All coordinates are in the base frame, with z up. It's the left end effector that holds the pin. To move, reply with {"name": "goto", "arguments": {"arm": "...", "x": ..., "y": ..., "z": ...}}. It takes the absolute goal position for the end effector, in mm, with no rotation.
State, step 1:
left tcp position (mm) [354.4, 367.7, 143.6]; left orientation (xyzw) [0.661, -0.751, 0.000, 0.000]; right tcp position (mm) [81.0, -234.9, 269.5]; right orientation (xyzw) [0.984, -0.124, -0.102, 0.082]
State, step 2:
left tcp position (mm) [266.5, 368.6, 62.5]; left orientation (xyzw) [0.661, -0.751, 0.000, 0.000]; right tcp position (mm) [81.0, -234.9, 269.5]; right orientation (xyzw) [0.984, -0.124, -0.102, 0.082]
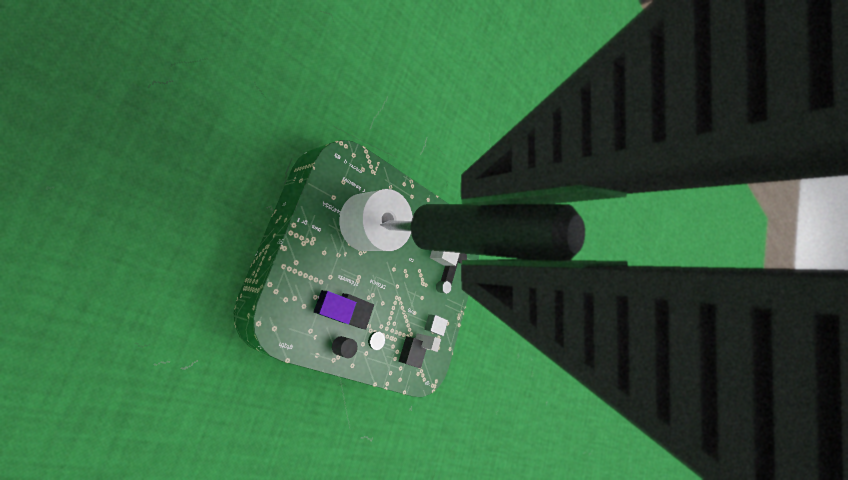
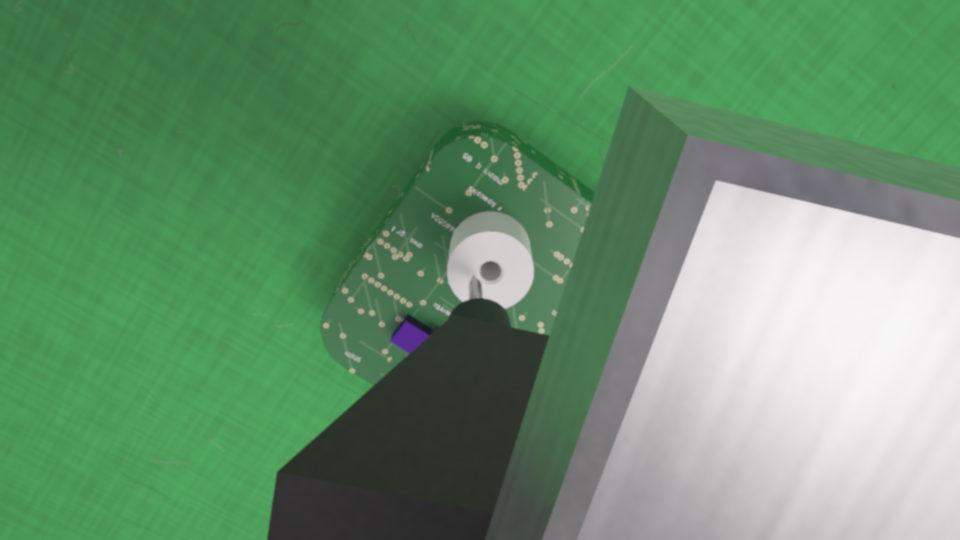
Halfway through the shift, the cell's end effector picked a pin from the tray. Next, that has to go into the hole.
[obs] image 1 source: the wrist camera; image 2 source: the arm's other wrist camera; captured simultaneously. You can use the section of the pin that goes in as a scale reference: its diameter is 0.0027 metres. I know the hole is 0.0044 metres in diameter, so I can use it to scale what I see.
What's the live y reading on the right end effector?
-234.9
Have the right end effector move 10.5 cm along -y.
{"name": "goto", "arguments": {"arm": "right", "x": 81.0, "y": -339.9, "z": 269.5}}
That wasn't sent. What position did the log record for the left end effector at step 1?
[354.4, 367.7, 143.6]
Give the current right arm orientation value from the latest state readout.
[0.984, -0.124, -0.102, 0.082]
